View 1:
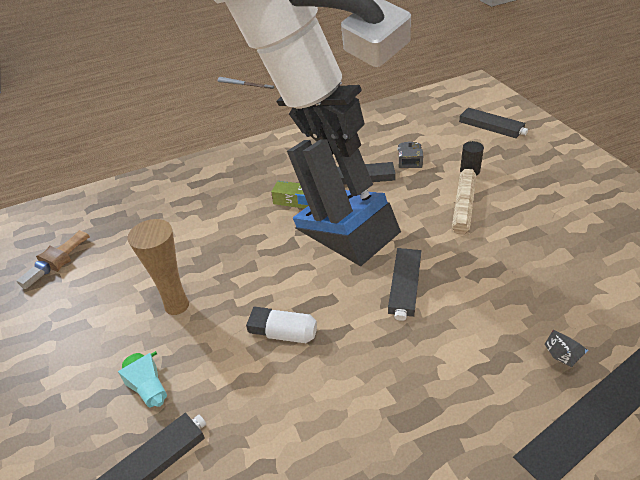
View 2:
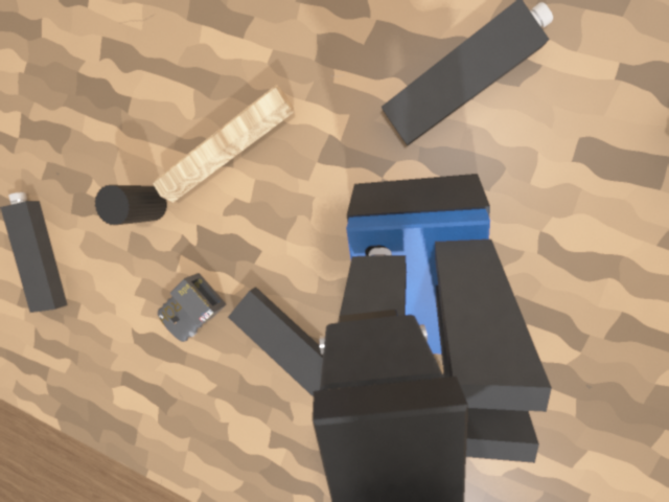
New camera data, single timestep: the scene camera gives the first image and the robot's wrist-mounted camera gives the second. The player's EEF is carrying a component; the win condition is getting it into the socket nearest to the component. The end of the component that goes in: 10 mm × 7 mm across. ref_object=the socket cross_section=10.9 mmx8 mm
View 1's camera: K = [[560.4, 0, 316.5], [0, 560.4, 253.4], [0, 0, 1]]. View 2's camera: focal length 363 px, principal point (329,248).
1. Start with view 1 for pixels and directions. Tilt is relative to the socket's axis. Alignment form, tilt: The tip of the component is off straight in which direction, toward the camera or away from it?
The tip is off straight by 6° toward the camera.
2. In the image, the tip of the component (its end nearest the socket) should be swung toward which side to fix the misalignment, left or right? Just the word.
left
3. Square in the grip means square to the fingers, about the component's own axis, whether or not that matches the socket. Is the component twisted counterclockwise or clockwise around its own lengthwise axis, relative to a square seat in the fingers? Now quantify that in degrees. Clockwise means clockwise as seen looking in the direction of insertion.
0°
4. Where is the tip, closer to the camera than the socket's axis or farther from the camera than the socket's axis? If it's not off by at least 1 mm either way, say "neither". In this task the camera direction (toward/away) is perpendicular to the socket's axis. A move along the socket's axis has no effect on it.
closer
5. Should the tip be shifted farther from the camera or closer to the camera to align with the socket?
farther
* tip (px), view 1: (365,196)
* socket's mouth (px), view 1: (366,197)
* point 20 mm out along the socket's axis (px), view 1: (360,179)
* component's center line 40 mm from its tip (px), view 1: (349,159)
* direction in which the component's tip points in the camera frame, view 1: [0.40, 0.86, 0.33]
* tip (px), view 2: (380,254)
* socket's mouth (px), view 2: (376,252)
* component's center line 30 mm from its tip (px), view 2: (374,303)
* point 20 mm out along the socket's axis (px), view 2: (373,278)
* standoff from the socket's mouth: 2 mm
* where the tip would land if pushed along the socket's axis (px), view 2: (380,251)
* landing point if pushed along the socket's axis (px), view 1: (365,198)
